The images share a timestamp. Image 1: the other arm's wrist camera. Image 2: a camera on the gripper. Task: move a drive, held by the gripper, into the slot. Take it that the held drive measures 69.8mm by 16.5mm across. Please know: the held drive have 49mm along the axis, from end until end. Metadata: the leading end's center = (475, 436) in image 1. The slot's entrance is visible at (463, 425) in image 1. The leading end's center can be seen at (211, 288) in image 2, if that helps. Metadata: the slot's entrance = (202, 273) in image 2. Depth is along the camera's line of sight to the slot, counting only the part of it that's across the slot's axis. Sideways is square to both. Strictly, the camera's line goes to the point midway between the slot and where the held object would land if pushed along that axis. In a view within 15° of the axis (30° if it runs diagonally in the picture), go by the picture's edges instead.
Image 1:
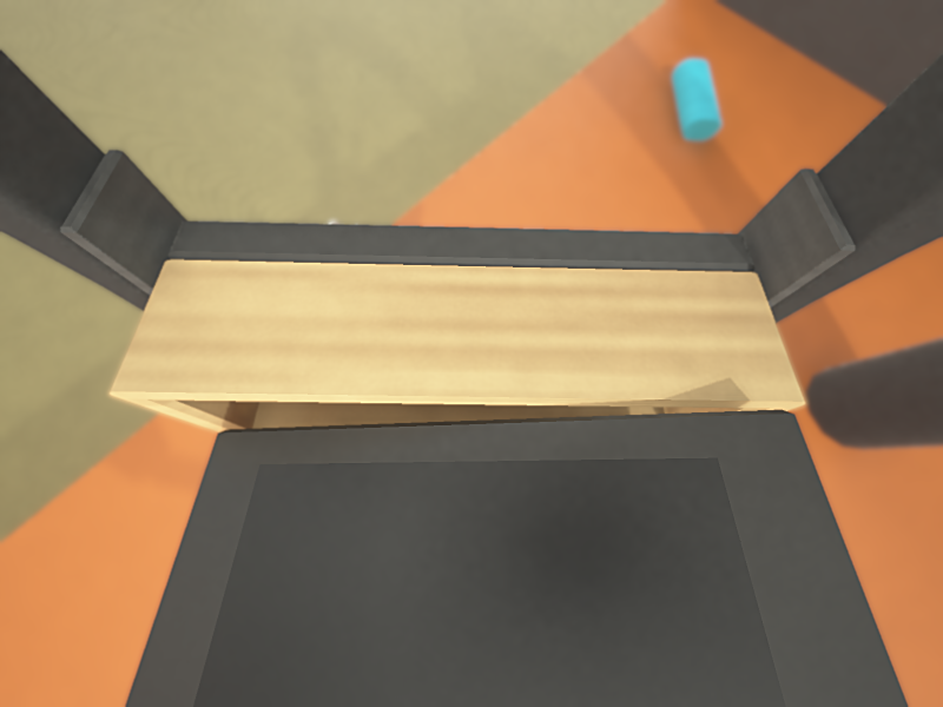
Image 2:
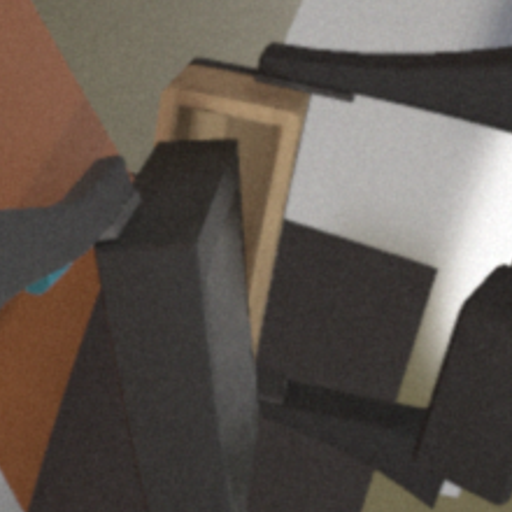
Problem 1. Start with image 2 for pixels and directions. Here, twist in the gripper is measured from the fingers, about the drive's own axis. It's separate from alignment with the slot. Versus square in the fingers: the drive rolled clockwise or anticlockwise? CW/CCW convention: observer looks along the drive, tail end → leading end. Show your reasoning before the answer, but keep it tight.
Across its leading end, its midline runs from (178, 288) to (245, 287)
Square in the fingers, that would run from (179, 293) to (244, 282)
So it's rolled about 10° clockwise
So: clockwise

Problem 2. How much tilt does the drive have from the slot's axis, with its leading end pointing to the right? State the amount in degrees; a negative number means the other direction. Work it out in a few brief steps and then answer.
Leading end at (211, 288)
30 mm back along its center line: (188, 365)
If it were straight, that would be at (181, 365)
The difference has a component of 6.7 px to the right
At about 5.16 px/mm, that's 6.7 / 5.16 = 1.3 mm
Its tail end leans asin(1.3 / 30) = 2° that way, so its leading end points to the left
So: -2

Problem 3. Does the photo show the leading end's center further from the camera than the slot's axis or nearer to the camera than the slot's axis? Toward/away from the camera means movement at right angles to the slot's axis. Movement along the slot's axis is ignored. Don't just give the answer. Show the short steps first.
Image 2: leading end at (211, 288), slot at (202, 273)
Image 1: leading end at (475, 436), slot at (463, 425)
Let g be the gap along the axis, d the offset away from image 2's camera, and s the offset to the right in image 2
s ≈ 3.2 mm
In image 2 it looks 2.1 mm out along the axis: 0.52 g + 0.85 d - 0.01 s = 2.1
In image 1 it looks 1.5 mm out along the axis: 0.98 g + 0.05 d - 0.22 s = 1.5
Solving: g = 2.2 mm, d = 1.2 mm
So: further

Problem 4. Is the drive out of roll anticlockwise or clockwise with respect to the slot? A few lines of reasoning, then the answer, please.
Across its leading end, its midline runs from (178, 288) to (245, 287)
Matched to the slot, that would run from (178, 281) to (245, 294)
So it's rolled about 13° anticlockwise
So: anticlockwise

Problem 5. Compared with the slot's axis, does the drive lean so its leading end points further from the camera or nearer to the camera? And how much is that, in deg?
further, 2°

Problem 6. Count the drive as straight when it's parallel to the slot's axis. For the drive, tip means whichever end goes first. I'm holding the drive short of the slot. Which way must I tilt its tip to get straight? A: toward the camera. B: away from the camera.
A
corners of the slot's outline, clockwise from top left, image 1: (159, 401), (758, 410), (670, 441), (250, 435)
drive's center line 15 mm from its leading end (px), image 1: (473, 557)
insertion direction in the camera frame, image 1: [0.01, -0.91, 0.41]
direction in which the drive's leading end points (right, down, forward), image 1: [0.02, -0.89, 0.45]
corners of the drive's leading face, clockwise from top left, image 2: (162, 142), (235, 140), (256, 411), (195, 411)
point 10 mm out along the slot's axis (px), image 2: (192, 296)
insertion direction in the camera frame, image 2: [0.00, -0.60, 0.80]
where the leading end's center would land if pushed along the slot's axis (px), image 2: (213, 283)
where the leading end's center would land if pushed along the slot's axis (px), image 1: (475, 420)

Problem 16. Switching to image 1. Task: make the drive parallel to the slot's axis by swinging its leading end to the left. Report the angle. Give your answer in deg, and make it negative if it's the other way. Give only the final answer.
1
